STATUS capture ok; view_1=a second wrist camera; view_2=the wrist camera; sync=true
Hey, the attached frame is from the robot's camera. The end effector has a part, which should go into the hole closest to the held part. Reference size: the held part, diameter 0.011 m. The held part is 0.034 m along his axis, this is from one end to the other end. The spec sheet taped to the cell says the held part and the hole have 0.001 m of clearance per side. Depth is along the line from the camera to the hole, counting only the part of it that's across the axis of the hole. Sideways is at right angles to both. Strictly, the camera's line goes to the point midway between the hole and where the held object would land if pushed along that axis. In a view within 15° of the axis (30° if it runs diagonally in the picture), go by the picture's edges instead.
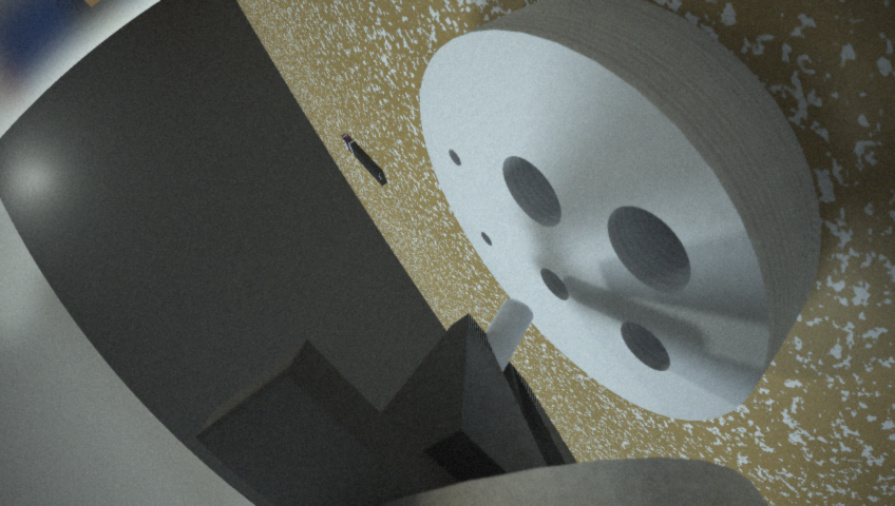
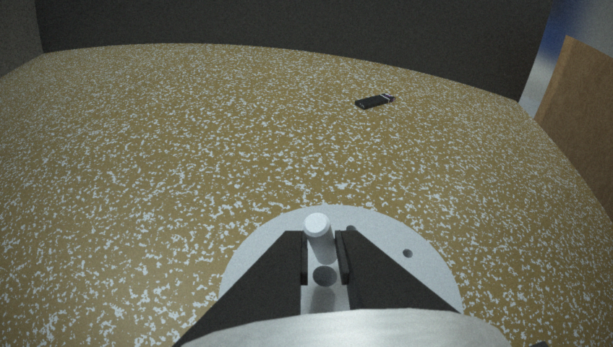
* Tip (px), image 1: [520, 306]
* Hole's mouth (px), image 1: [554, 284]
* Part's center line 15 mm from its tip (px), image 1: [497, 345]
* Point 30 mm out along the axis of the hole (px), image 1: [482, 343]
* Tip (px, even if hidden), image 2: [327, 255]
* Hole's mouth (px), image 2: [324, 276]
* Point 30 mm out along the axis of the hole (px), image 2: [334, 242]
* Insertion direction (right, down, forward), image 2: [-0.09, 0.77, 0.63]
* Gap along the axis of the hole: 12.1 mm
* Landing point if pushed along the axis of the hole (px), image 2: [323, 268]
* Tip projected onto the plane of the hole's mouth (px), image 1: [547, 283]

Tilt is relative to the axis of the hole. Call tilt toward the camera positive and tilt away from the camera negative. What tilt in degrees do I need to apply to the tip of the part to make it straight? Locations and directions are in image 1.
+3°

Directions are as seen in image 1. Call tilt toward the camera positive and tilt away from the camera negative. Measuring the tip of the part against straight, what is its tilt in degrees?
-3°

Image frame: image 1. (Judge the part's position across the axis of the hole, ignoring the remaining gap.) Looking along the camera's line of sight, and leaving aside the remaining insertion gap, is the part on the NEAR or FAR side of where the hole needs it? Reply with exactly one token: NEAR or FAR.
FAR

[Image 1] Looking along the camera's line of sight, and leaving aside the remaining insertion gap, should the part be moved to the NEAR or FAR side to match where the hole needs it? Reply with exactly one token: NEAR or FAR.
NEAR

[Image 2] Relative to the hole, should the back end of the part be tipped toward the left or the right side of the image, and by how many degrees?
Toward the right side, 13 degrees

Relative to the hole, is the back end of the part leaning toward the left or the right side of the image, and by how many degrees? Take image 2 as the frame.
Toward the left side, 13 degrees

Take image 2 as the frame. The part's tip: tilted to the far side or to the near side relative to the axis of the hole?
Far side
